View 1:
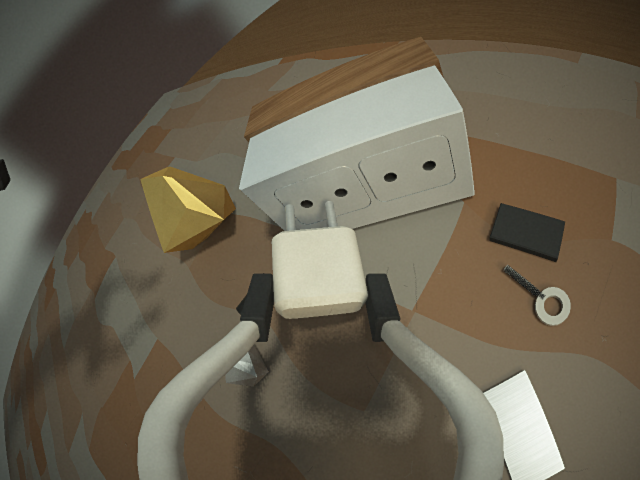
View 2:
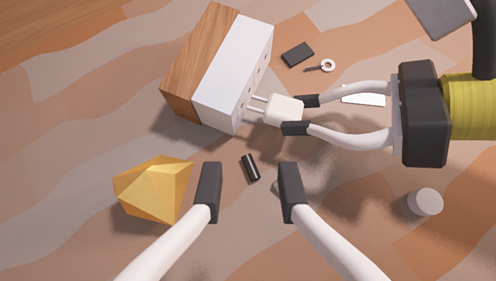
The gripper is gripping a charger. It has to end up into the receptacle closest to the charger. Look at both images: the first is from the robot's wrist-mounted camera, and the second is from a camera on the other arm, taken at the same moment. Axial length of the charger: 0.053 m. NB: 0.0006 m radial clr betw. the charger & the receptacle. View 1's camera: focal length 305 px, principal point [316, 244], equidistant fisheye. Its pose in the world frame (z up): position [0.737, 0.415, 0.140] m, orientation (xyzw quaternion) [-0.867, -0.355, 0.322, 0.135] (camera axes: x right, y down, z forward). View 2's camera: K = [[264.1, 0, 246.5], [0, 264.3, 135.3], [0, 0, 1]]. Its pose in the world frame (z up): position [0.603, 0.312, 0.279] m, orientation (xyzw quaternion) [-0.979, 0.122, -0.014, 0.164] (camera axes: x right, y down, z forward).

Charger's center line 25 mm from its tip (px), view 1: [314, 249]
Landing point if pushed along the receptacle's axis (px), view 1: [309, 195]
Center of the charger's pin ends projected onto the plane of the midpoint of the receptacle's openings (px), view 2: [243, 99]
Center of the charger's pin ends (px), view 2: [248, 101]
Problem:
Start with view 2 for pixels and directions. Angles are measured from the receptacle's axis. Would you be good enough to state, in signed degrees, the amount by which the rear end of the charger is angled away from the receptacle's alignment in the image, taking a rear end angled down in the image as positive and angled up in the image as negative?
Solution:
-5°
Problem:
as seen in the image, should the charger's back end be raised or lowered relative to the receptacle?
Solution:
it should be lowered.
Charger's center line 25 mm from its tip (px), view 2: [273, 108]
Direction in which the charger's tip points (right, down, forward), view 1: [-0.11, -0.84, 0.53]
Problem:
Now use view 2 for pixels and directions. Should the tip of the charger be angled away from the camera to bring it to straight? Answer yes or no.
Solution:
yes
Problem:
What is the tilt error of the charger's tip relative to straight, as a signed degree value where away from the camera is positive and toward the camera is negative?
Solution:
-4°
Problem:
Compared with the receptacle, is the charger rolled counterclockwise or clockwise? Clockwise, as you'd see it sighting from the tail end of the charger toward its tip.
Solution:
Clockwise
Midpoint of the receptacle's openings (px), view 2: [245, 97]
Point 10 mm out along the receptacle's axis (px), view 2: [254, 101]
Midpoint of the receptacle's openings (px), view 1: [323, 198]
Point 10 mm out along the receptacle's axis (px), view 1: [323, 214]
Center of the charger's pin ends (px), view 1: [309, 204]
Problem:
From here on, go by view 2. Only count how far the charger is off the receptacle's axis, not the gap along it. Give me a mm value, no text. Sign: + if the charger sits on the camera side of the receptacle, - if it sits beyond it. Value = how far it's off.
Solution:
7.0
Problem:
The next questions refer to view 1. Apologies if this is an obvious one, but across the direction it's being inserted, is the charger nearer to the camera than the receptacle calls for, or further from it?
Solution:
nearer
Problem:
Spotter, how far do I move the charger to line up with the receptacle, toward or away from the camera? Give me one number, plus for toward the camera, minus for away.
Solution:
-2.4 mm
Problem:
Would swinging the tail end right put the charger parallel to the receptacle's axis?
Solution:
No
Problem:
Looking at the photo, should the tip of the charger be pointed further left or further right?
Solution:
It should be pointed further right.
